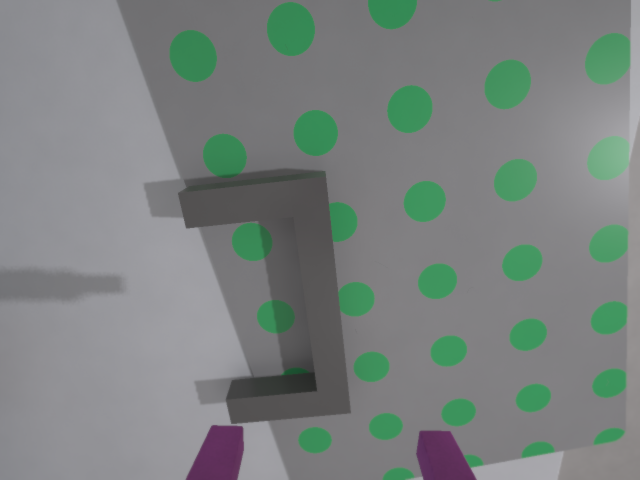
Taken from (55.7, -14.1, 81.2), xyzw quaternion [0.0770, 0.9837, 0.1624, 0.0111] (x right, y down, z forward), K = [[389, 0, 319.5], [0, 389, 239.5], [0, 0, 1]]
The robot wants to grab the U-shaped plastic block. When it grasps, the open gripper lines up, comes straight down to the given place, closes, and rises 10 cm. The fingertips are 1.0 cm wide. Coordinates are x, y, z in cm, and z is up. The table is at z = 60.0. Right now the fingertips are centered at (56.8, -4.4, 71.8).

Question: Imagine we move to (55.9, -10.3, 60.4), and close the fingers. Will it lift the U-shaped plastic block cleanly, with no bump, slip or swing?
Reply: No.

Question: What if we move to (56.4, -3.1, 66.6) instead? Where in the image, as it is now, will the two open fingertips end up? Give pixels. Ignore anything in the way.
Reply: (279, 366) and (400, 369)

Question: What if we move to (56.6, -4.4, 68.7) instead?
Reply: (263, 374) and (404, 377)

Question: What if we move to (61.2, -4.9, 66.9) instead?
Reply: (163, 350) and (289, 353)

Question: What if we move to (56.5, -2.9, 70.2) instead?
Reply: (270, 433) and (420, 437)

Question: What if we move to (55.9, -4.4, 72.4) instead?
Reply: (270, 452) and (453, 456)

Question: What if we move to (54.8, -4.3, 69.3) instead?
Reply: (311, 380) and (457, 384)
